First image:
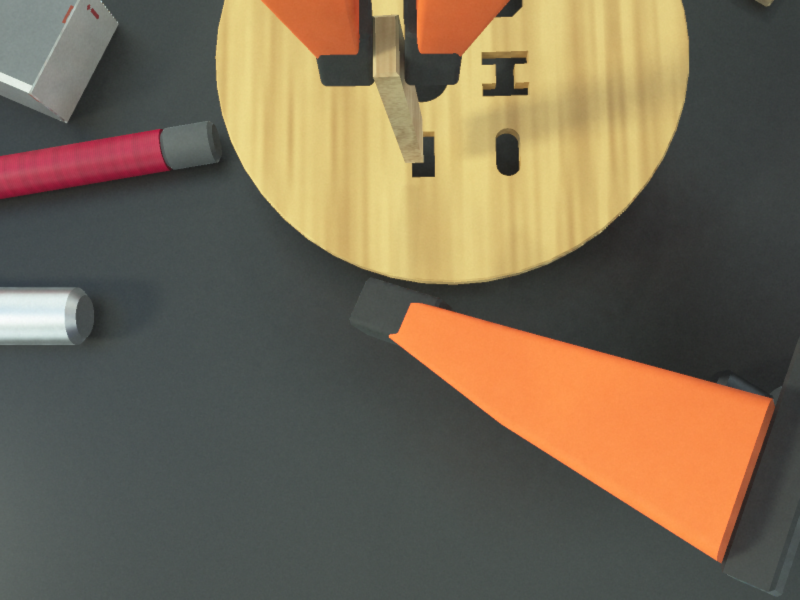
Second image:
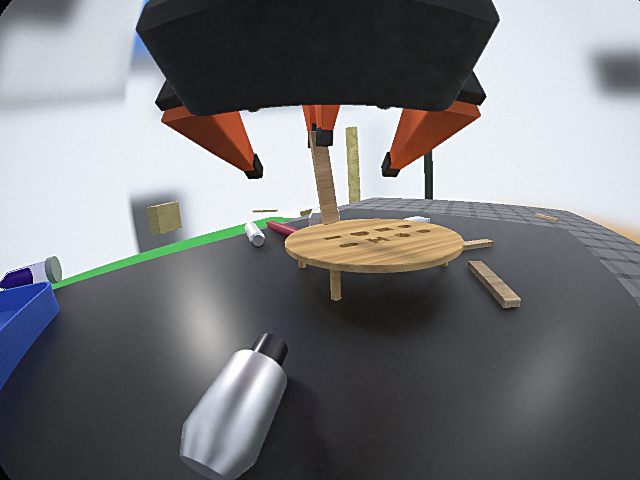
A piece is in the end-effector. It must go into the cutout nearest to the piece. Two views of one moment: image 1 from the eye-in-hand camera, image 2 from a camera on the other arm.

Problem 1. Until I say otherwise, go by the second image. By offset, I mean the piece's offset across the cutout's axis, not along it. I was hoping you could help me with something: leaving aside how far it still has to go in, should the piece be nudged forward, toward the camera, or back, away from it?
forward
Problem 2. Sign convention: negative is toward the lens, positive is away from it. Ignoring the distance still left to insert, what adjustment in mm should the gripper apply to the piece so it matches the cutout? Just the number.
-2
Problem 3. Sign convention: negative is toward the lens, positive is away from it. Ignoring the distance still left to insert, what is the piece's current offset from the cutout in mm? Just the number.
2
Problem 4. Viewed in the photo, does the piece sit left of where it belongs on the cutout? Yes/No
Yes
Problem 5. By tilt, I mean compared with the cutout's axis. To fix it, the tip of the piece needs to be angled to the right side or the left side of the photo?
It needs to be angled to the left side.
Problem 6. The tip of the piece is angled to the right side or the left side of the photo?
It is angled to the right side.
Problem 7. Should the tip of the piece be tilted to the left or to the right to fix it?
The tip should be tilted to the left.
